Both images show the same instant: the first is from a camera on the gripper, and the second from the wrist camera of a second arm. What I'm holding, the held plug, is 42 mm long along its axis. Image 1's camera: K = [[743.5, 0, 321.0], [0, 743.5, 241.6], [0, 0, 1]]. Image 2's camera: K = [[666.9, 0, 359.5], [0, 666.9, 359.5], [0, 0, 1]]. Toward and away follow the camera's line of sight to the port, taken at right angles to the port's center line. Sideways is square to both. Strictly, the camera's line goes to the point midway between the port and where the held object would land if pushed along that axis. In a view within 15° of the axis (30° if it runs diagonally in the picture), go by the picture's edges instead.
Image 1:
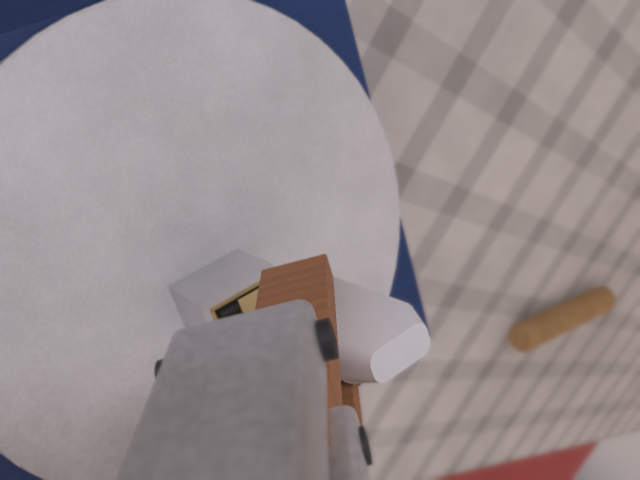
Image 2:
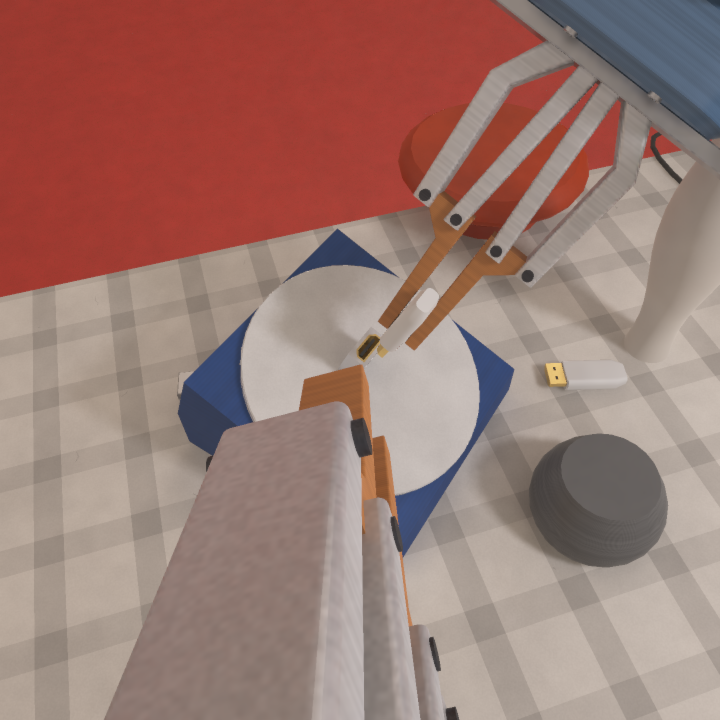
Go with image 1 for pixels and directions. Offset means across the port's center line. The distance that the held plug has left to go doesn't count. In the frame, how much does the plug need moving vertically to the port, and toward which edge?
4 mm, toward the bottom edge
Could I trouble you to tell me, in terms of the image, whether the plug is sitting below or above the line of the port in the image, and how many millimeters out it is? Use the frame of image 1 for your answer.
Above, 4 mm
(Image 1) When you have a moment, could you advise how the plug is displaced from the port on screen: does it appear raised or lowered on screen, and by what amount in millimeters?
Raised, 4 mm
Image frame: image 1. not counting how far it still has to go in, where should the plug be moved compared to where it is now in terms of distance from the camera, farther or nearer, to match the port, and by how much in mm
farther, 4 mm
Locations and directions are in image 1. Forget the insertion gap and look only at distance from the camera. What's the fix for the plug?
Move it away from the camera.
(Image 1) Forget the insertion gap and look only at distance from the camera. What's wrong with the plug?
Too close to the camera.
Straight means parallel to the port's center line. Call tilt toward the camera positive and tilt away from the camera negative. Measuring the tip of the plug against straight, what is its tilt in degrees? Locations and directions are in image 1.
-2.5°
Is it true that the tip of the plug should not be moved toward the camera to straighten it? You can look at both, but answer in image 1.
No
